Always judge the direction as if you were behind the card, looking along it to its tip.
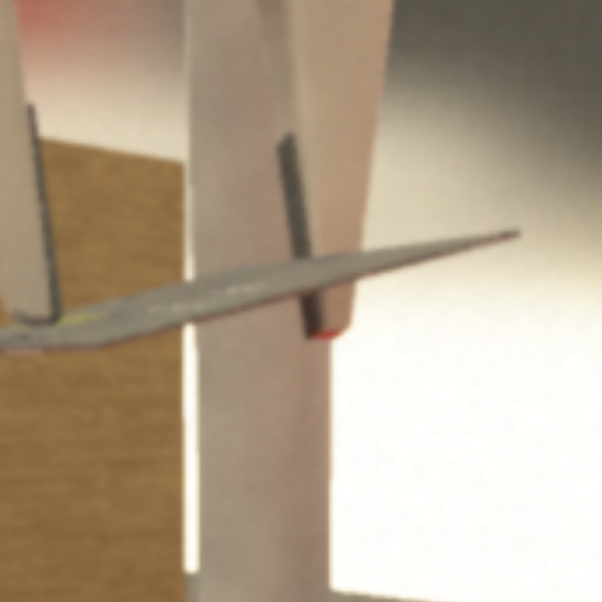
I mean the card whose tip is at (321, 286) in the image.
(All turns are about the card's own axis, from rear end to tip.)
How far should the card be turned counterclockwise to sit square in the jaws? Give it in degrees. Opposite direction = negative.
16

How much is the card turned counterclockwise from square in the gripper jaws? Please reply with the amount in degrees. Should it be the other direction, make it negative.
-16
